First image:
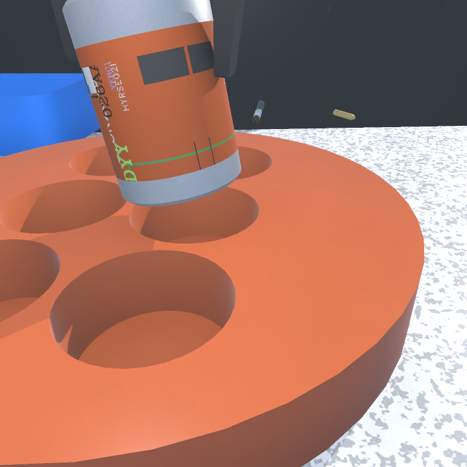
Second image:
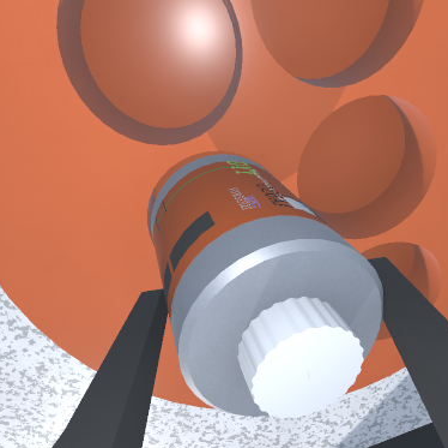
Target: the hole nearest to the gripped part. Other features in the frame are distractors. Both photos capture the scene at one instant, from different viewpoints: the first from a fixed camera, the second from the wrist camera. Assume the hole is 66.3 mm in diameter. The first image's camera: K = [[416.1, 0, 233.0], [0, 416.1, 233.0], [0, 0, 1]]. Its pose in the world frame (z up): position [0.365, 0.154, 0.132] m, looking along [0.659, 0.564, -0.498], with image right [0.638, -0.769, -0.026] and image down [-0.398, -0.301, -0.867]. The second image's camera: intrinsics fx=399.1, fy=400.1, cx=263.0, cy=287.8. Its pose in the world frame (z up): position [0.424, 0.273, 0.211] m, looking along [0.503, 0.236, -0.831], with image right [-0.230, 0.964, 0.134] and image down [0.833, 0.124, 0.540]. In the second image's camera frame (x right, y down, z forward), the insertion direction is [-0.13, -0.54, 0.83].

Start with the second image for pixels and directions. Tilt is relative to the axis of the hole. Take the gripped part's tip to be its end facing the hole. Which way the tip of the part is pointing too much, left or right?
It points too much to the left.

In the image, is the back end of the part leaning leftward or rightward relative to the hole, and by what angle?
Rightward, 10.3°

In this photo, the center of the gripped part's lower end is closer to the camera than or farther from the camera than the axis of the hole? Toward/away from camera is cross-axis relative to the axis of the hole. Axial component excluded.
closer

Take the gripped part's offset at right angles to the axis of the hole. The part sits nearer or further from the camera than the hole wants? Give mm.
Nearer, 8.1 mm.
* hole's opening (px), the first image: (194, 210)
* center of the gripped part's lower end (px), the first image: (183, 183)
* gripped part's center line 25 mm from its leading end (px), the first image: (169, 131)
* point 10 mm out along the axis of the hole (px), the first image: (193, 192)
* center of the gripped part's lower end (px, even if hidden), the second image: (220, 222)
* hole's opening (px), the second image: (219, 223)
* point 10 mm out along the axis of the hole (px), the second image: (220, 232)
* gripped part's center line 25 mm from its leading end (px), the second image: (235, 248)
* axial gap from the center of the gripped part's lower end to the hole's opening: 17.9 mm
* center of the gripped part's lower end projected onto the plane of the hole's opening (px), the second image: (218, 206)
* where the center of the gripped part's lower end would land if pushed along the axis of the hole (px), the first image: (186, 216)
